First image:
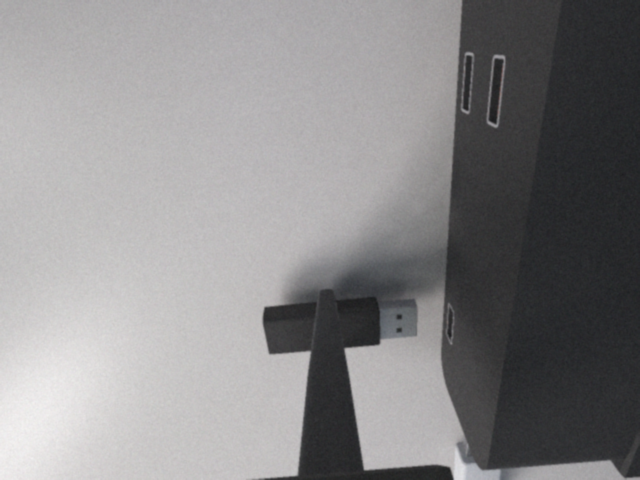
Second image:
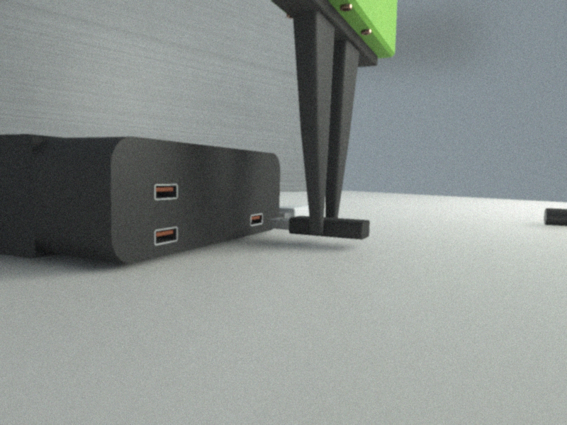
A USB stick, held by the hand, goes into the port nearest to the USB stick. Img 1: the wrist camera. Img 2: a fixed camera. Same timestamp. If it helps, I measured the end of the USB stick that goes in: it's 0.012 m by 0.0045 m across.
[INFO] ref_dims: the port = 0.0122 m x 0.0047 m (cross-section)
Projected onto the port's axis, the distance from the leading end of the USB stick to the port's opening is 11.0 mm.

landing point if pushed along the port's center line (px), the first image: x=450, y=314
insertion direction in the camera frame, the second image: [-0.91, -0.06, 0.41]
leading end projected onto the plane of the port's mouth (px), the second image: x=253, y=221
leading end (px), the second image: x=272, y=222
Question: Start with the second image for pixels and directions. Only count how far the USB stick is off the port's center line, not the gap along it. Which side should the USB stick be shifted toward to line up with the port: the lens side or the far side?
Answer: the far side
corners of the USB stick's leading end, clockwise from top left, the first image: x=414, y=298, x=417, y=306, x=417, y=336, x=413, y=327
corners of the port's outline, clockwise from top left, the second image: x=251, y=216, x=262, y=214, x=261, y=223, x=250, y=225
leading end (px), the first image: x=415, y=317
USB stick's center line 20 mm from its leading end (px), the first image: x=353, y=323
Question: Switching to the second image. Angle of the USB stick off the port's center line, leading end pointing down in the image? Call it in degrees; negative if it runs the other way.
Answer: 0
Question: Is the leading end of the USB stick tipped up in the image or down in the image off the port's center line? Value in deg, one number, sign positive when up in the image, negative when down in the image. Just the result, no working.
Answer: 0
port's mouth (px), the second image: x=256, y=219
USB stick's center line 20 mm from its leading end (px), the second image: x=309, y=225
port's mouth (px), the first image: x=450, y=323
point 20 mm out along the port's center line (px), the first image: x=388, y=329
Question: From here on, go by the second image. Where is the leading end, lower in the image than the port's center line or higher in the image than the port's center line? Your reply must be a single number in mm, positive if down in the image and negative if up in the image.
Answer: 1
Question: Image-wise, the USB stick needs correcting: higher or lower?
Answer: Higher
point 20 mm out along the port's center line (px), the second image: x=291, y=222
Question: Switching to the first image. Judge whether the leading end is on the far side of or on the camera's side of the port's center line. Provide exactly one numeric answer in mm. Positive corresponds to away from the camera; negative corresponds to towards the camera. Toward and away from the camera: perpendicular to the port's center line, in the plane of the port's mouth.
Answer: -2
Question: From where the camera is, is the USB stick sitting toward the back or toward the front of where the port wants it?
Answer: front
